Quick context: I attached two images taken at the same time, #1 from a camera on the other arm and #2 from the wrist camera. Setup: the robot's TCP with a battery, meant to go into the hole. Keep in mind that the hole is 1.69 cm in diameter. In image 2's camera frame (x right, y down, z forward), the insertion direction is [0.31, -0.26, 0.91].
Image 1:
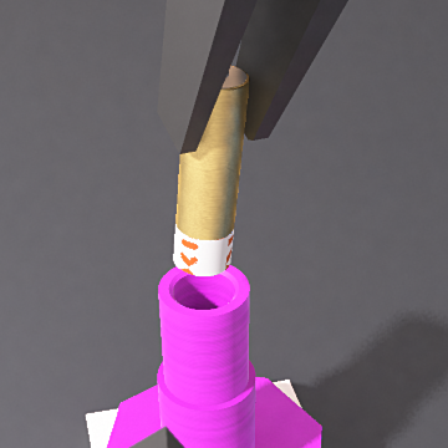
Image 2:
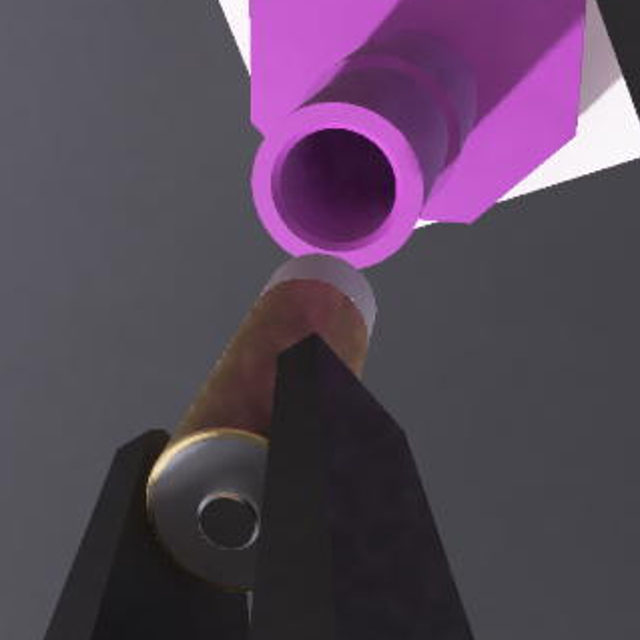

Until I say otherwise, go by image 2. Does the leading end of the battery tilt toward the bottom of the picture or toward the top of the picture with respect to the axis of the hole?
Down
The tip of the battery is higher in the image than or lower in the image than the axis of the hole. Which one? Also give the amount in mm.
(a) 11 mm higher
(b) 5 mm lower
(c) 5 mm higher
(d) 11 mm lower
d
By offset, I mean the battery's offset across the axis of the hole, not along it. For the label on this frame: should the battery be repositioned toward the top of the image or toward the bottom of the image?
Top
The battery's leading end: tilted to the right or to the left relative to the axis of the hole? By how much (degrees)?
Left, 5°
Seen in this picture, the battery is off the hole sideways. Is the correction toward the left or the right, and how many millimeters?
Toward the left, 2 mm
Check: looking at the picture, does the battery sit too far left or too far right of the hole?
Too far right
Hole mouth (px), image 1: (203,287)
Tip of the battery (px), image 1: (201,260)
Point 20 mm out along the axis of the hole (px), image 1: (201,227)
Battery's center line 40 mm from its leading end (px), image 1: (214,116)
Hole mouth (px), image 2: (335,188)
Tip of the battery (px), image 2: (319,306)
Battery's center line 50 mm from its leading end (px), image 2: (230,514)
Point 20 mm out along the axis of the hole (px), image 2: (301,231)
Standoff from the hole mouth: 17 mm
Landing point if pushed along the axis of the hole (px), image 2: (346,261)
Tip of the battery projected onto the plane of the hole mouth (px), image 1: (203,313)
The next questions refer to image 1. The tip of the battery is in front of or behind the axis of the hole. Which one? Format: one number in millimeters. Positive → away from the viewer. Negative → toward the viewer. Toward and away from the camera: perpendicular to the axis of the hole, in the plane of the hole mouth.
-11
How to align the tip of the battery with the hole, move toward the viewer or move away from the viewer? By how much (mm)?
Away, 11 mm
